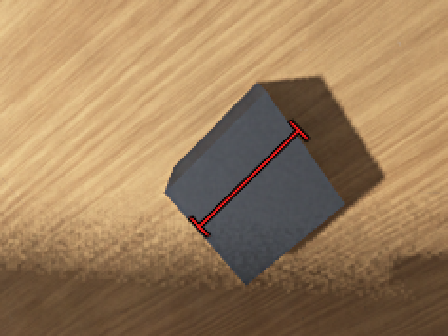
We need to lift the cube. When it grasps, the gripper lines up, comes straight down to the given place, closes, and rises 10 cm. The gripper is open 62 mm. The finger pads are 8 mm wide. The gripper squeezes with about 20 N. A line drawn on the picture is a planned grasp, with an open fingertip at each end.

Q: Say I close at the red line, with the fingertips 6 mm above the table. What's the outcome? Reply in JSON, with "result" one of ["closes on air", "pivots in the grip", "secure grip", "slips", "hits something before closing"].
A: {"result": "secure grip"}
